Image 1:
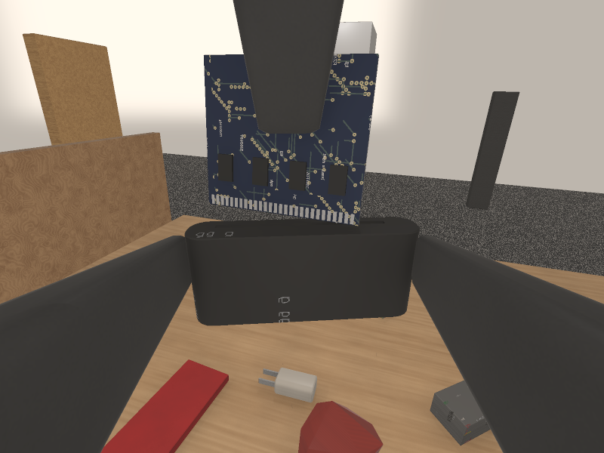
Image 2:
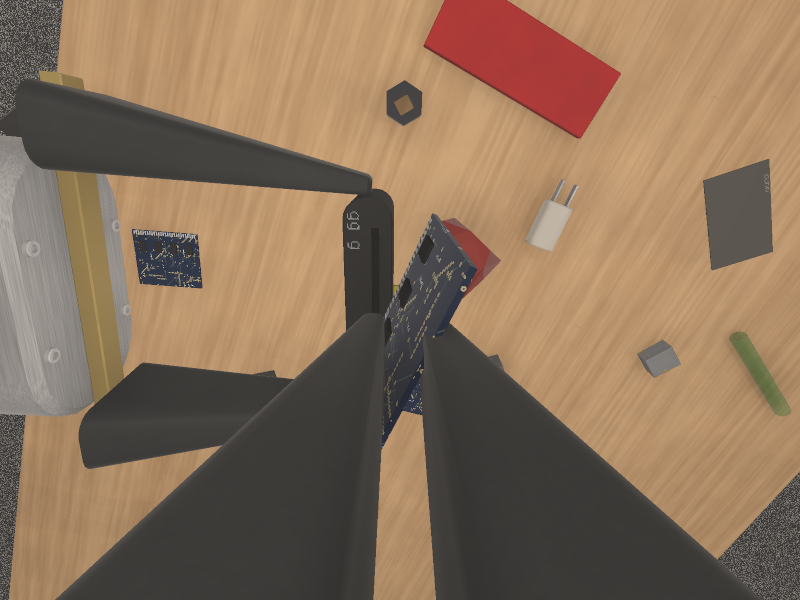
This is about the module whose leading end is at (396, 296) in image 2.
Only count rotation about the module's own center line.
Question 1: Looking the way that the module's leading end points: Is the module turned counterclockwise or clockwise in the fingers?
Clockwise

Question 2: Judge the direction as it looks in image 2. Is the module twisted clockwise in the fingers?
Yes

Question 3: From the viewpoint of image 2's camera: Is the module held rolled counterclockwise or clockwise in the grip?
Clockwise
